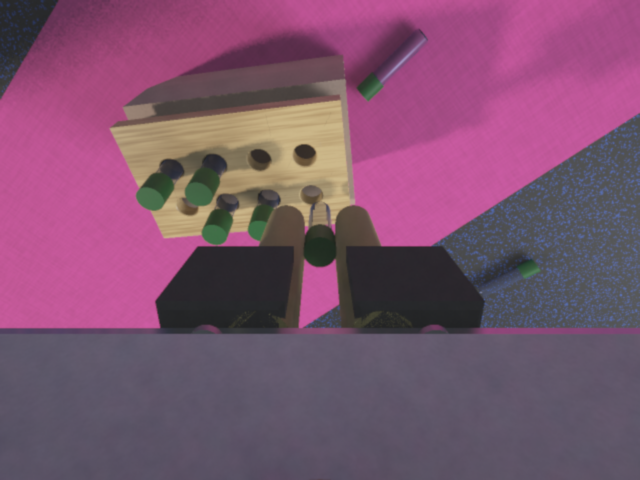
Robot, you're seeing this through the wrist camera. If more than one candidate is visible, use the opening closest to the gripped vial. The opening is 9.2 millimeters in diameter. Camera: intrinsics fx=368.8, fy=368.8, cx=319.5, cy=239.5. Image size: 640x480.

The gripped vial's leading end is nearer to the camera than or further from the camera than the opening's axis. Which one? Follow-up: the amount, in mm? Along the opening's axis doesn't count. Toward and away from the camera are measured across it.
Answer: nearer, 0.5 mm
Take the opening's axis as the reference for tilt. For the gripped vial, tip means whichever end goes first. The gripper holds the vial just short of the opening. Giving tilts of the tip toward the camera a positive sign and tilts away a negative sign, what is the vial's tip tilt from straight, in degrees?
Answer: -16°
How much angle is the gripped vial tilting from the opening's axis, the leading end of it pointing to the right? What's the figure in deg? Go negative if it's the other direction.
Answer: -1
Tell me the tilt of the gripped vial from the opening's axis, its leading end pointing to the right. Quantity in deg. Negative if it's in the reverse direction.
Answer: -1
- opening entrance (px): (311, 195)
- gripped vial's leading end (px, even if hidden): (320, 210)
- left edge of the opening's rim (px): (299, 194)
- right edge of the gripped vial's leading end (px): (329, 211)
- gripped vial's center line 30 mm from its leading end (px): (320, 240)
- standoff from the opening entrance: 11.4 mm
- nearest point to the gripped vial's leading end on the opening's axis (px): (309, 211)
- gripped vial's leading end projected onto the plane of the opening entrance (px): (320, 195)
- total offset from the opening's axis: 4.0 mm
